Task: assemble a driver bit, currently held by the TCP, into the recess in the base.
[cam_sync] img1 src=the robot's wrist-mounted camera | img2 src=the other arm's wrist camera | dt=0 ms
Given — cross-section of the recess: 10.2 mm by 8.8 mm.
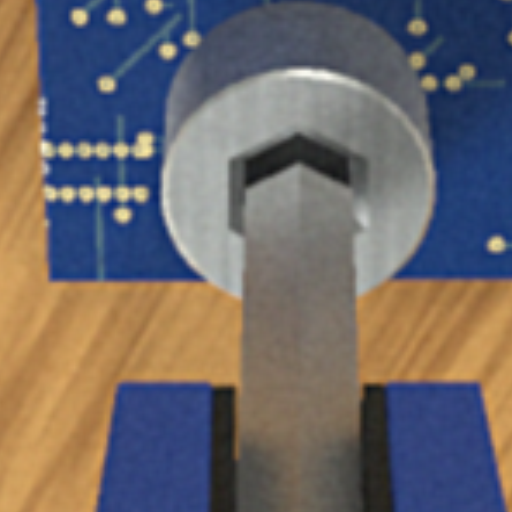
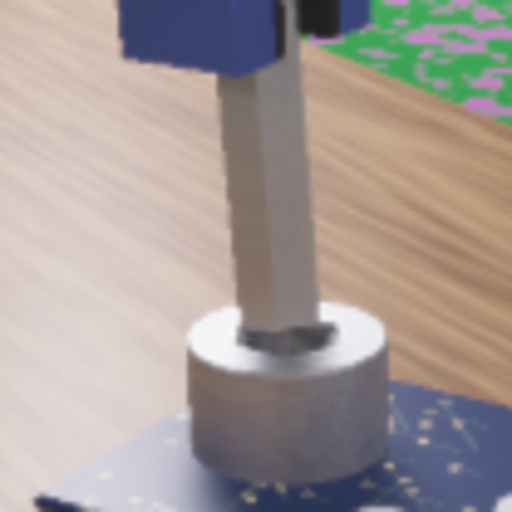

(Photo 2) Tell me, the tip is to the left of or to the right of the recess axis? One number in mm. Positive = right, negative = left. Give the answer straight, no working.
-0.7

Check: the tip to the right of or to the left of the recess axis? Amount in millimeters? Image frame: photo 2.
0.7 mm left

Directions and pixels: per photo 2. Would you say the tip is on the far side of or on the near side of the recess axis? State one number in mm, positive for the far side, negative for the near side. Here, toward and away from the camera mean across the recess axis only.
0.4

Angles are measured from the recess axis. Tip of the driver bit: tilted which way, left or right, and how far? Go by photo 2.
4° to the right

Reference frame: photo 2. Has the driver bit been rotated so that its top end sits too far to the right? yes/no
no

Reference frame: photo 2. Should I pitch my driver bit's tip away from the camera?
Yes.

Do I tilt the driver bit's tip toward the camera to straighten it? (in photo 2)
No.
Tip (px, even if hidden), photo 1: (299, 211)
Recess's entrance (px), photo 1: (298, 194)
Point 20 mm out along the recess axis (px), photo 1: (301, 328)
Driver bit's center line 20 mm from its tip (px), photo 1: (299, 365)
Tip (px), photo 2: (280, 322)
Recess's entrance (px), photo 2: (287, 335)
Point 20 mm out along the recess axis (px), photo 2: (283, 158)
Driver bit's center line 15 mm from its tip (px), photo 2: (269, 188)
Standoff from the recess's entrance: 1.4 mm
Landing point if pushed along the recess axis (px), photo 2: (281, 333)
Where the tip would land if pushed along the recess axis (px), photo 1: (298, 203)

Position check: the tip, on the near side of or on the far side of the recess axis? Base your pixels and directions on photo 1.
Far side

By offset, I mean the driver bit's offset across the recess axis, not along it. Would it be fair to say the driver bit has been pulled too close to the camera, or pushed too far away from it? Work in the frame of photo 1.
pushed
